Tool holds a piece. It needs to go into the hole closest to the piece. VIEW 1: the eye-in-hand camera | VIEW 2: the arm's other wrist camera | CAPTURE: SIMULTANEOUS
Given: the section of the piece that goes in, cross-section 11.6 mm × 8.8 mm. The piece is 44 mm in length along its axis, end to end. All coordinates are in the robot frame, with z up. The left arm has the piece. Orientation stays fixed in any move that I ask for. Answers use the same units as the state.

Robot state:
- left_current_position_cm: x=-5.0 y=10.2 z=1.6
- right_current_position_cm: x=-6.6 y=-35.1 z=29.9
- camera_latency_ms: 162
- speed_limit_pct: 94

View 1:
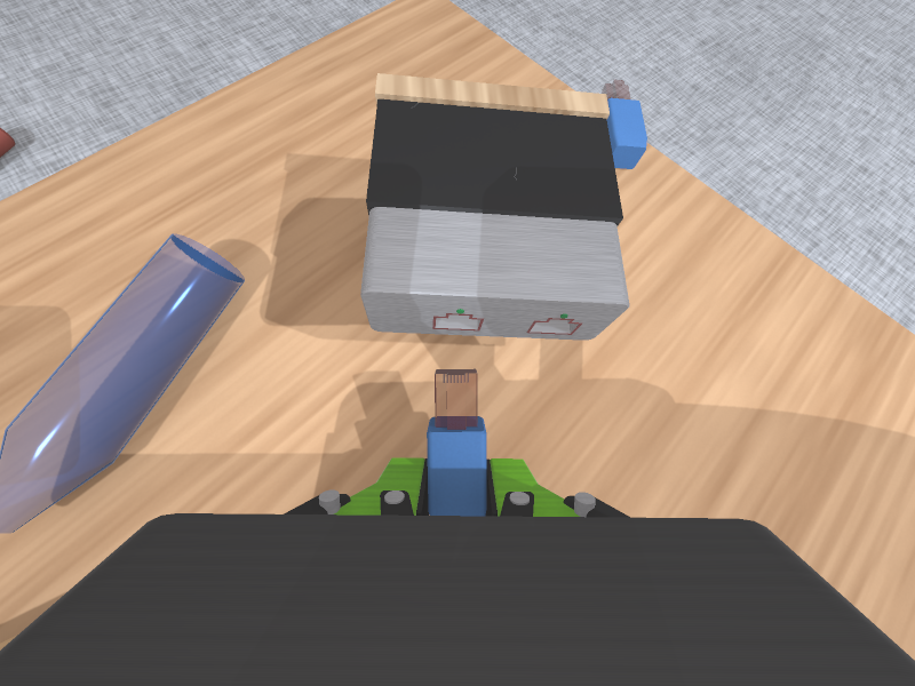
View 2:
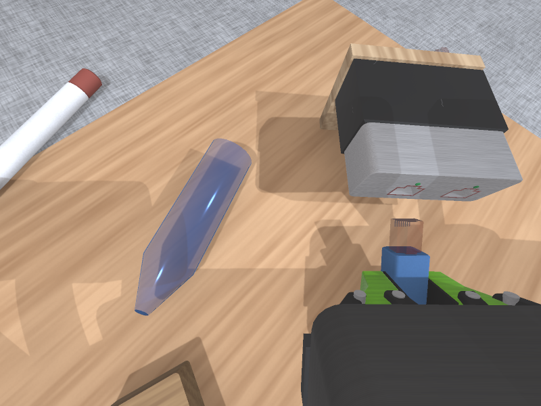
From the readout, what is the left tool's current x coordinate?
-5.0
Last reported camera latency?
162 ms
